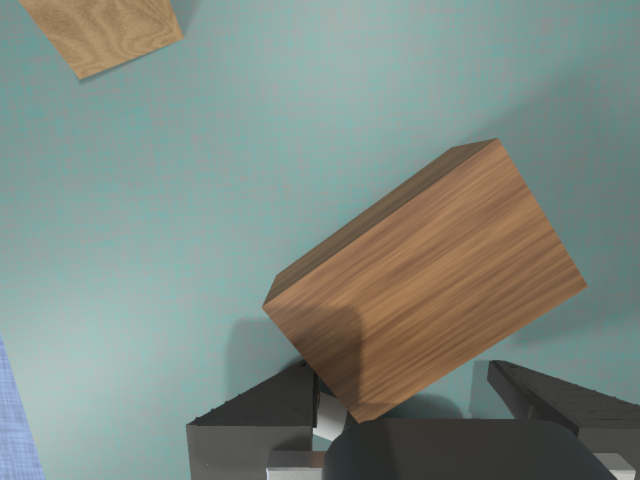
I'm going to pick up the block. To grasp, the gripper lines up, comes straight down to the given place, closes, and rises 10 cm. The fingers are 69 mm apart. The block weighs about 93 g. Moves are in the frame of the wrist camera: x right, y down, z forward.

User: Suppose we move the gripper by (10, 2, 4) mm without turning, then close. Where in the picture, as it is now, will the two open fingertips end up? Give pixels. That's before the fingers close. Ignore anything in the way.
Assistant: (342, 370) and (507, 371)

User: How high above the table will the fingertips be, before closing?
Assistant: 8 mm

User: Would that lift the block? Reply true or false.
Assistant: false

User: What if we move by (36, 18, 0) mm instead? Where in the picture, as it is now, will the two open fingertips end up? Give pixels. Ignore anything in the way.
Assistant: (406, 414) and (576, 415)

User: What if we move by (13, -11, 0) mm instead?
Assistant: (348, 341) and (518, 342)

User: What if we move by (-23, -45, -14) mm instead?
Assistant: (253, 260) and (443, 260)

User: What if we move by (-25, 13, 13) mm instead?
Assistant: (263, 387) and (417, 388)
